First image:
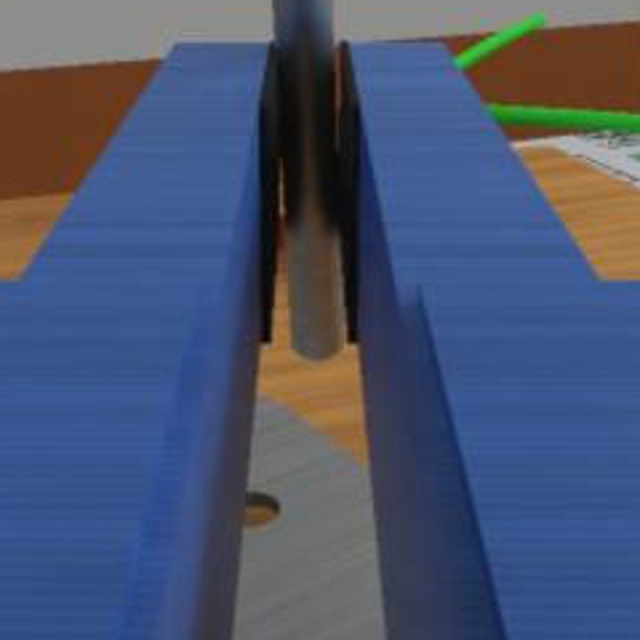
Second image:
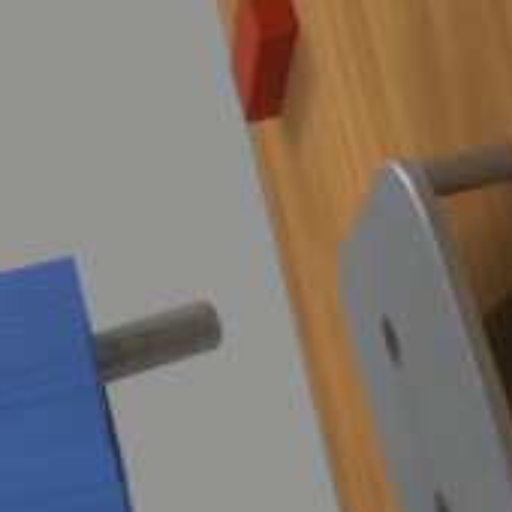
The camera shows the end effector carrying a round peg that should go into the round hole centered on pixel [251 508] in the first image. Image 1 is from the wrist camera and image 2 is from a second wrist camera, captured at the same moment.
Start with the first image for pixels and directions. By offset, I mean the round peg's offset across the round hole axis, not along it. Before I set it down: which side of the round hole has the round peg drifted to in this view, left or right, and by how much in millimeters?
Right, 8.8 millimeters
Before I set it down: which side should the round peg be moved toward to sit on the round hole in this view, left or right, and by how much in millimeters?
Left, 8.8 millimeters
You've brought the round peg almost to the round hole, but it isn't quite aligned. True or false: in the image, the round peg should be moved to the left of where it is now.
True
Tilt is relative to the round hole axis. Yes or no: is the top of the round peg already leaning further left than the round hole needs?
yes
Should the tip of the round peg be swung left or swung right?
It should be swung left.
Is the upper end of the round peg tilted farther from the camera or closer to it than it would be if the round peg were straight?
closer
